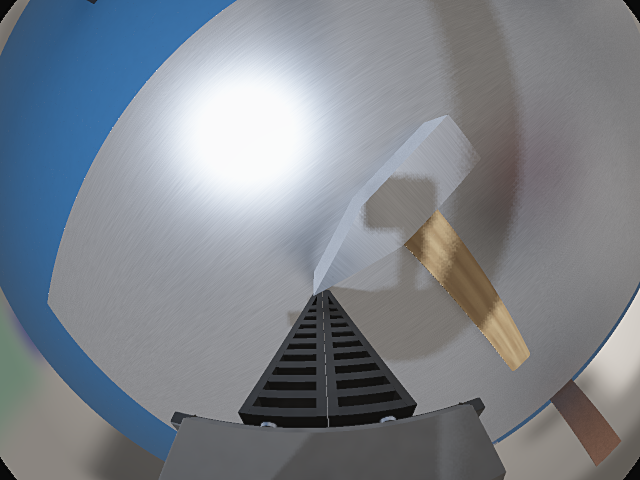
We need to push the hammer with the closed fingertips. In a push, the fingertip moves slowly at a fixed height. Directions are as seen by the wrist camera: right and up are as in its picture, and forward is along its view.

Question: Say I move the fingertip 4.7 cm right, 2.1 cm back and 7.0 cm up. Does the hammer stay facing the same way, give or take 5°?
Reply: No

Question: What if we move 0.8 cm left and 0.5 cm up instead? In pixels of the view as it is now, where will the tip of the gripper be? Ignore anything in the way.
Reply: (309, 288)

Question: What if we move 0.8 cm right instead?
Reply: (333, 296)

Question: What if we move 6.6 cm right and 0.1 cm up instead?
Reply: (418, 292)

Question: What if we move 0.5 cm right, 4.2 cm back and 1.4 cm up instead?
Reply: (334, 288)
